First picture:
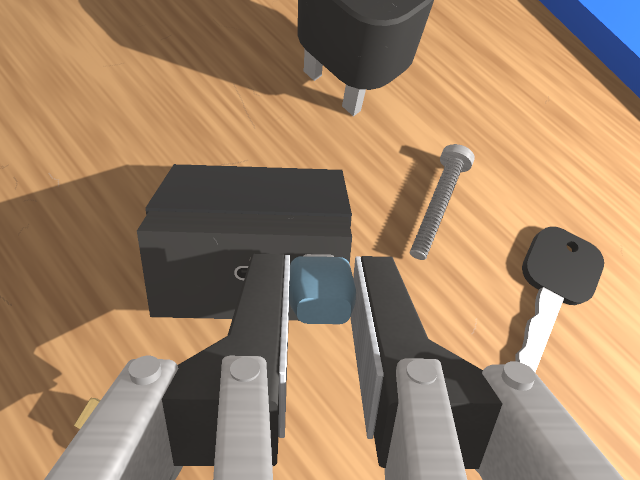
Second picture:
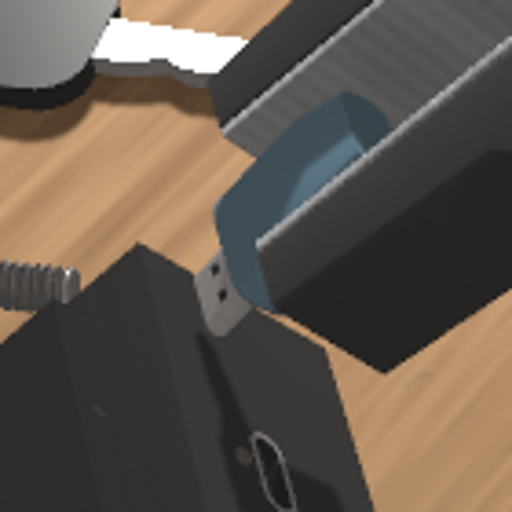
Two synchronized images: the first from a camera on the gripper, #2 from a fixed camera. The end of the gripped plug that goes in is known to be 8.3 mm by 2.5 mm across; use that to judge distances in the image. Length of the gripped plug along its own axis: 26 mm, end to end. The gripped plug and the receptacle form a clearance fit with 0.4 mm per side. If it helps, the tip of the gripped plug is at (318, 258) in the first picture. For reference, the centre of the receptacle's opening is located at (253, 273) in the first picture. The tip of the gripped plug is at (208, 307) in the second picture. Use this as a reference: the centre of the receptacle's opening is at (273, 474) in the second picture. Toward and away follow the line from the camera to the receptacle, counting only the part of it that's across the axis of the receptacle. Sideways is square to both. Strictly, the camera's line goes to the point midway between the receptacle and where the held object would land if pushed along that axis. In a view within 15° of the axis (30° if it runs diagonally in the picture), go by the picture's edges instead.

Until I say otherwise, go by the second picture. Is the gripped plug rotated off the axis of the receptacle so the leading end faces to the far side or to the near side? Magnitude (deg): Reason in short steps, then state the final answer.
If it were straight, the gripped plug would be seen about 65° from end-on
It's seen about 60° from end-on
Its back end leans 65 - 60 = 5° to the near side, so its leading end points to the far side
Final answer: 5 degrees to the far side

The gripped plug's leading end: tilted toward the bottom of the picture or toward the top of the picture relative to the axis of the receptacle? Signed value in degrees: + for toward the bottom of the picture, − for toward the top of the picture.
5

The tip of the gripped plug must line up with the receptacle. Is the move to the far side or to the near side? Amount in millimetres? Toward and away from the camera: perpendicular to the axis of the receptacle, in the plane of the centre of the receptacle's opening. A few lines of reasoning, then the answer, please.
The second picture: leading end at (208, 307), receptacle at (273, 474)
The first picture: leading end at (318, 258), receptacle at (253, 273)
Let g be the gap along the axis, d the offset away from the second picture's camera, and s the offset downward in the second picture
s ≈ -16.6 mm
In the second picture it looks 5.3 mm out along the axis: 0.9 g + 0.44 d + 0.02 s = 5.3
In the first picture it looks 15.7 mm across the axis (right is positive): 0.81 d - 0.58 s = 15.7
Solving: g = 2.6 mm, d = 7.5 mm
Final answer: 7.5 mm to the near side

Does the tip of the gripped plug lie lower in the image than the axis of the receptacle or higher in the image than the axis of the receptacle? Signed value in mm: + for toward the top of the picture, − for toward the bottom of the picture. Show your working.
Leading end at (208, 307), receptacle at (273, 474)
Gap along the axis ≈ 2.5 mm
Pushed straight in, it lands at (190, 322)
Its miss has a component of 169.8 px toward the top of the picture
Scale that way ≈ 10.25 px/mm
Offset = 169.8 / 10.25 = 16.6 mm
Final answer: 16.6
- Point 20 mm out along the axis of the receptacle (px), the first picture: (246, 322)
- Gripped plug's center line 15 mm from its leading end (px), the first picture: (321, 286)
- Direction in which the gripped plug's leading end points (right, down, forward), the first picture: [-0.02, -0.38, 0.93]
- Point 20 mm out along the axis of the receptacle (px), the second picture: (423, 354)
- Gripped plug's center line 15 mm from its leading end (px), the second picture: (302, 209)
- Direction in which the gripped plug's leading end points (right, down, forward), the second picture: [-0.66, 0.61, 0.44]
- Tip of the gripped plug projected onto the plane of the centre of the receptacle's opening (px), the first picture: (318, 253)

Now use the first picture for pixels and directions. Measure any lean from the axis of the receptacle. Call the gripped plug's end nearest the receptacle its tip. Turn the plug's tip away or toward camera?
toward

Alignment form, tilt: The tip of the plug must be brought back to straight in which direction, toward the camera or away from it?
The tip must be brought back 7° toward the camera.
